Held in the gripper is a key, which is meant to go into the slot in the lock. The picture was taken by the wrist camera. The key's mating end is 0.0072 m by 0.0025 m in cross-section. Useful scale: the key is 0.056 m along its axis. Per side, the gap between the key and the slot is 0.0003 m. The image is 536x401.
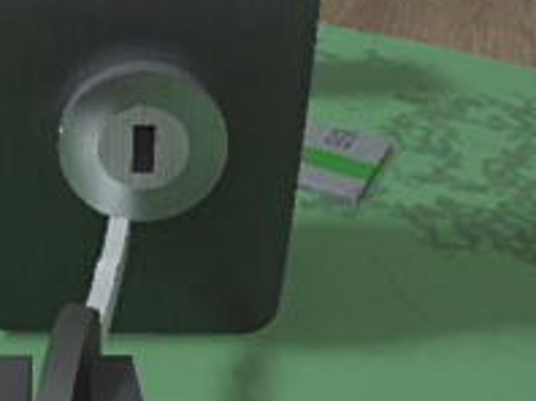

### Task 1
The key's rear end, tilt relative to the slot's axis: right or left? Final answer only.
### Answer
Left
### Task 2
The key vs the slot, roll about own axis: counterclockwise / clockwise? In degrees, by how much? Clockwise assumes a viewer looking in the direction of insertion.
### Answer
Clockwise, 1°
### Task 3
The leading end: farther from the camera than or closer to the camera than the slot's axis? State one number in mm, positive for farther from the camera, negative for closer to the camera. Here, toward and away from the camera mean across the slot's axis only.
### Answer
12.6
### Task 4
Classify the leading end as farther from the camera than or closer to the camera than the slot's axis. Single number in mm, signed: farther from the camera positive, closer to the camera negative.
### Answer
12.6
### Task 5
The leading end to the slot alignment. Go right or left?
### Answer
Right
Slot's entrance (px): [143, 149]
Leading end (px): [121, 225]
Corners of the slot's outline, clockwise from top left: [133, 124], [155, 124], [153, 173], [131, 172]
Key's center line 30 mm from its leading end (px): [86, 355]
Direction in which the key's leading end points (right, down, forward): [0.20, -0.56, 0.80]
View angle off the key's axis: 33°
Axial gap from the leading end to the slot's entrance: 0.4 mm
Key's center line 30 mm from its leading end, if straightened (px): [125, 357]
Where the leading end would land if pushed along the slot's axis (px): [121, 224]
